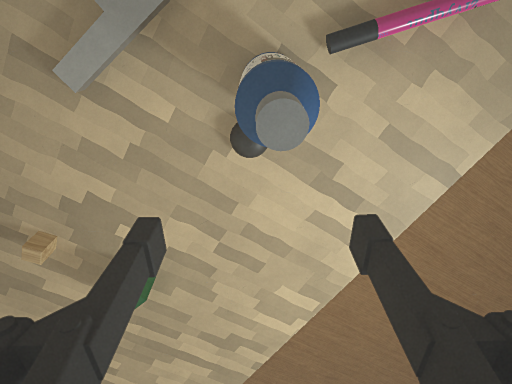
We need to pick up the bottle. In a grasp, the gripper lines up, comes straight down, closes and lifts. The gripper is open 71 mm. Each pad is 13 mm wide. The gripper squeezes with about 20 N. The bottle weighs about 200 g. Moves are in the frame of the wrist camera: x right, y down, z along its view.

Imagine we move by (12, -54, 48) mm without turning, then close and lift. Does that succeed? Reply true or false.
true

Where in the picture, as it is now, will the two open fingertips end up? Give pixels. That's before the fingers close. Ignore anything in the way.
(214, 121) and (346, 119)

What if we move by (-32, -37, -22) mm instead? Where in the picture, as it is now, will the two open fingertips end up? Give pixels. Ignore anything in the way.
(37, 122) and (269, 119)

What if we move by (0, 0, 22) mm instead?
(178, 227) and (335, 225)

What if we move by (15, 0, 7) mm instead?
(207, 231) and (383, 229)

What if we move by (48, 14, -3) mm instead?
(290, 272) and (481, 270)
